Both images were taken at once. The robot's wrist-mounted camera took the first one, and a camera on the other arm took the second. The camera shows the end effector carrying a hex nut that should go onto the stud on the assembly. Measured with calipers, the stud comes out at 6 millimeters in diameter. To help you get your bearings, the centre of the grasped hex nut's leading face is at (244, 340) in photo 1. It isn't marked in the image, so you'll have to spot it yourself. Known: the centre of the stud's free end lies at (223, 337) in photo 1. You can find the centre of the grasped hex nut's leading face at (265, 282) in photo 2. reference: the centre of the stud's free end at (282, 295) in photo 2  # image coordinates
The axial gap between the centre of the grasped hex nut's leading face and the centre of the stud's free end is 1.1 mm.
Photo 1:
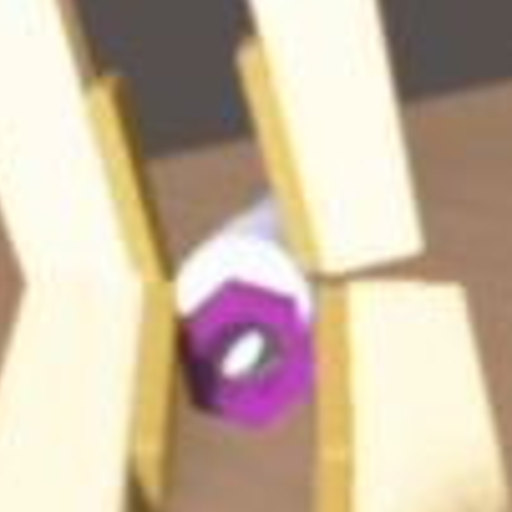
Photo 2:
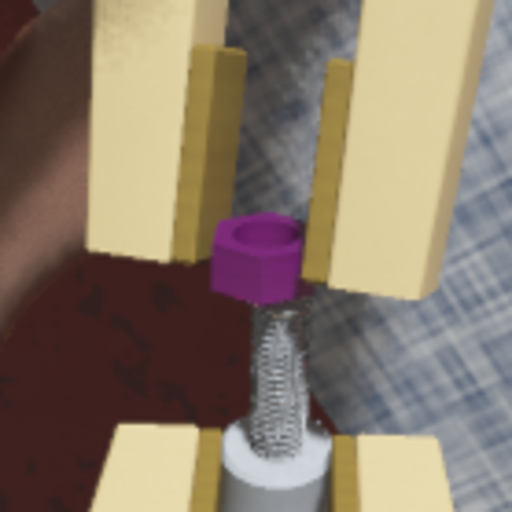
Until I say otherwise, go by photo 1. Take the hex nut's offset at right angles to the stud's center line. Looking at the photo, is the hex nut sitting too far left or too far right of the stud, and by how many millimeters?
Too far right, 1.7 mm
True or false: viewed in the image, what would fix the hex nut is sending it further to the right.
False
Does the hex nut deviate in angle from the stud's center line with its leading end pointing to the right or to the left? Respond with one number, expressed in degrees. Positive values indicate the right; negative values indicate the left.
-3.3
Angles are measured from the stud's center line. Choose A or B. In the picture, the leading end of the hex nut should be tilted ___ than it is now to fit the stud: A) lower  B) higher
A
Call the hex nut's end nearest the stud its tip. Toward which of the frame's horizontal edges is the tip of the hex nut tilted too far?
Toward the top edge
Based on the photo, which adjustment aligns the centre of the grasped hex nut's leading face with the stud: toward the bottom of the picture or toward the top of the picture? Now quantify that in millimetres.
0.1 mm up
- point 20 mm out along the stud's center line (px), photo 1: (200, 375)
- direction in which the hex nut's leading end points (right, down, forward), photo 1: [0.00, -0.25, 0.97]
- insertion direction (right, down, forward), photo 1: [0.06, -0.07, 1.00]
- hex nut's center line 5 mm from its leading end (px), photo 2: (266, 235)
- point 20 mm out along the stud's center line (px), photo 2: (288, 112)
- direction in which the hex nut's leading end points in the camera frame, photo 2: [-0.02, 0.86, 0.50]
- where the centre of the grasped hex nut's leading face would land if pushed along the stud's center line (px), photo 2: (265, 292)
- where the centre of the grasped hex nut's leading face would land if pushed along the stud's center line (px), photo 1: (245, 338)
